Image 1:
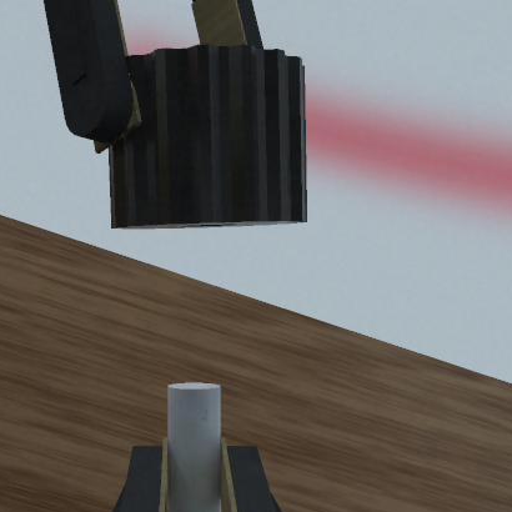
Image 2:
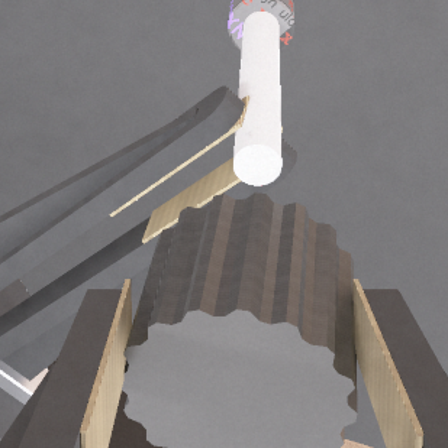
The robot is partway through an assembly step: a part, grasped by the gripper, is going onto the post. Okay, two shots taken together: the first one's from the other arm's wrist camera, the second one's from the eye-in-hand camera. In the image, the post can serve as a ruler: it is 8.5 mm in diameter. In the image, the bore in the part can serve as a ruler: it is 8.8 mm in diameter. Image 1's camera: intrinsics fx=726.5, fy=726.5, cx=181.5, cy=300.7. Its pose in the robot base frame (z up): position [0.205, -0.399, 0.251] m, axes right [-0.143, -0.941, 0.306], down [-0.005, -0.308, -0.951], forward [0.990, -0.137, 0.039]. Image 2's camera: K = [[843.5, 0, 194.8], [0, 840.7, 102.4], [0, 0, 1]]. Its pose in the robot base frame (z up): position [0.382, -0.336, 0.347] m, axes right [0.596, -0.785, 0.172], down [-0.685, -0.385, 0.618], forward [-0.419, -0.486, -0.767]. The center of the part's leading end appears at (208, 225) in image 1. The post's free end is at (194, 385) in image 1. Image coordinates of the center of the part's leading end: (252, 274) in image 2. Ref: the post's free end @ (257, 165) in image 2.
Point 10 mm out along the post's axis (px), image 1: (194, 323)
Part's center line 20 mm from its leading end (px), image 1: (205, 95)
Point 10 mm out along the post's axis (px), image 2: (256, 197)
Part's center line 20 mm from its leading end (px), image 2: (237, 377)
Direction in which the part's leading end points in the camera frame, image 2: [0.15, -0.49, 0.86]
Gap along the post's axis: 25.4 mm
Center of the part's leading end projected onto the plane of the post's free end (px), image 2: (255, 181)
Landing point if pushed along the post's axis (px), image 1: (208, 388)
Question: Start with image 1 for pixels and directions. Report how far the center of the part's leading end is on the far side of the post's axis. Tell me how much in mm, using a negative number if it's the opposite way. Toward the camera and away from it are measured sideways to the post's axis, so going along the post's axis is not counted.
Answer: -2.6
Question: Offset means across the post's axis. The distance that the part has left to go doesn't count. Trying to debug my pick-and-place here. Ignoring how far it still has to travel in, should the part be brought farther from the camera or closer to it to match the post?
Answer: Farther
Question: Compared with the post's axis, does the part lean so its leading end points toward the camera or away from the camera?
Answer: Away
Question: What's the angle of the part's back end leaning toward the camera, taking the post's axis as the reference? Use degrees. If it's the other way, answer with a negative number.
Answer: 4
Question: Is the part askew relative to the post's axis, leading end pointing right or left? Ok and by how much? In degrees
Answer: Right, 2°
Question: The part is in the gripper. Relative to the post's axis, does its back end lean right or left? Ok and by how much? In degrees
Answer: Left, 2°
